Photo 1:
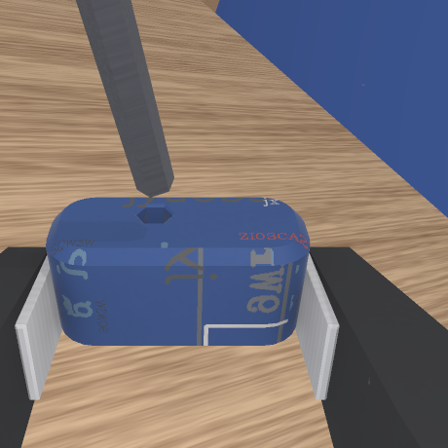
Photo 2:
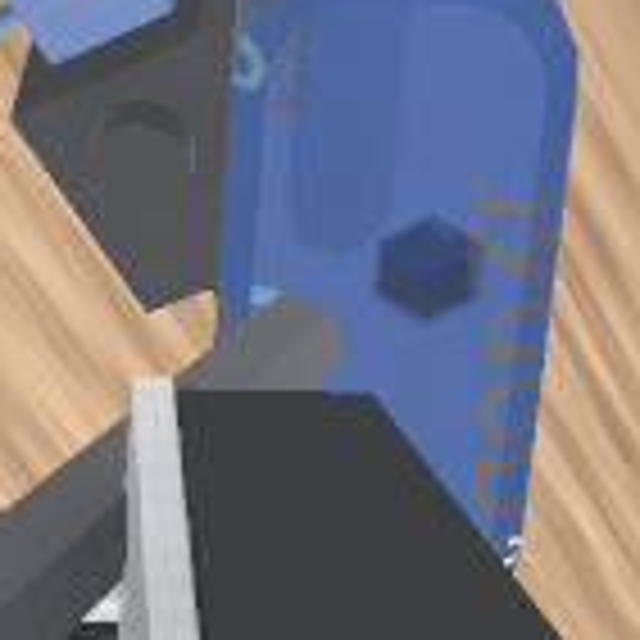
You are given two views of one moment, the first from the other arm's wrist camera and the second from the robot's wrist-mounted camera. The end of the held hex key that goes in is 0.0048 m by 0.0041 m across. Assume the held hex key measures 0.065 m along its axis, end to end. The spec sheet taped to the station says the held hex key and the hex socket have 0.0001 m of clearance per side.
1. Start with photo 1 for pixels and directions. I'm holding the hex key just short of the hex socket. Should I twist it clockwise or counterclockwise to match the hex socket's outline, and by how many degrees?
Clockwise, 14 degrees.
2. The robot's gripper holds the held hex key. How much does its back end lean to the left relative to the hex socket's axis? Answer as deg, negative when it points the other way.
+11
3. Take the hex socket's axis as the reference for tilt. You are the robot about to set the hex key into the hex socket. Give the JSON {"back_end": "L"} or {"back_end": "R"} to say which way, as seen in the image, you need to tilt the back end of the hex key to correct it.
{"back_end": "R"}
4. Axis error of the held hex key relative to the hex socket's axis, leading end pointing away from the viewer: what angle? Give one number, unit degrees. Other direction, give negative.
+12
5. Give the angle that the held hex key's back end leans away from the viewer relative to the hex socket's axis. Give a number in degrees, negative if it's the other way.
-12
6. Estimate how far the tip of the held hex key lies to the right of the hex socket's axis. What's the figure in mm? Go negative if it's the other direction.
+0.4
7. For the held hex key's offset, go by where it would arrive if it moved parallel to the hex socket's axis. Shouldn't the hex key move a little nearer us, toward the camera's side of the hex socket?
No
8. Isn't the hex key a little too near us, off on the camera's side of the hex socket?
Yes
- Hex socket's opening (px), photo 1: (154, 213)
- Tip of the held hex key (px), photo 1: (156, 185)
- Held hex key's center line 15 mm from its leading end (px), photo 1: (124, 72)
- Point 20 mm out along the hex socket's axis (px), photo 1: (148, 64)
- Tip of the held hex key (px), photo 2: (293, 340)
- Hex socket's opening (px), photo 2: (428, 272)
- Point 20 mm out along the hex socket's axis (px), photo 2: (451, 443)
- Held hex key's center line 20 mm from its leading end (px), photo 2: (183, 438)
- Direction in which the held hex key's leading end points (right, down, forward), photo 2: [0.35, -0.27, 0.90]
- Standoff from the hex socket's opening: 7.8 mm
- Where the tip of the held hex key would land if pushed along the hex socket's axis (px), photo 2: (293, 280)
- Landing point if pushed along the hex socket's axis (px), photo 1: (158, 239)
